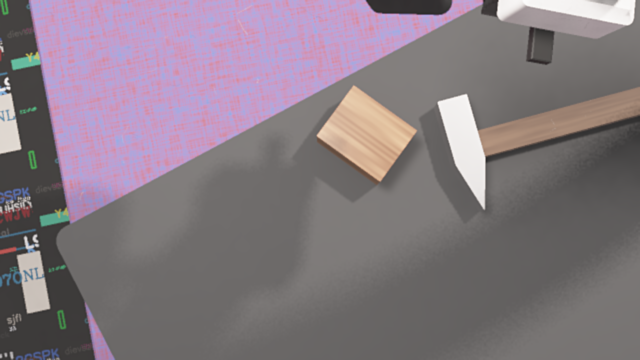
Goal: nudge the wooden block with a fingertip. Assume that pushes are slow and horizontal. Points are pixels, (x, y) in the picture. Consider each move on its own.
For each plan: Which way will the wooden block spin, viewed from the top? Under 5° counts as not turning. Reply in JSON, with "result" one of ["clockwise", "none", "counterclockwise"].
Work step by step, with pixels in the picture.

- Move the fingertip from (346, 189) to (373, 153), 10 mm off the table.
Center of mass: (365, 136)
Looking along the push, its line passes 11 mm right of the center of mass.
Pushing on the right turns it counterclockwise.
Answer: {"result": "counterclockwise"}

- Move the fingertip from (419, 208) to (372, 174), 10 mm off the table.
Center of mass: (365, 136)
Looking along the push, its line passes 19 mm left of the center of mass.
Pushing on the left turns it clockwise.
Answer: {"result": "clockwise"}

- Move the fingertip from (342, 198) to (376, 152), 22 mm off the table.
Center of mass: (365, 136)
Looking along the push, its line passes 13 mm right of the center of mass.
Pushing on the right turns it counterclockwise.
Answer: {"result": "counterclockwise"}

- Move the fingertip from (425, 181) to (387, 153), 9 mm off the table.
Center of mass: (365, 136)
The line of the push goes through the center of mass.
That leaves almost no lever to turn it.
Answer: {"result": "none"}

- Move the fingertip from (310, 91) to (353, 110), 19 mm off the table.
Center of mass: (365, 136)
Looking along the push, its line passes 12 mm left of the center of mass.
Pushing on the left turns it clockwise.
Answer: {"result": "clockwise"}
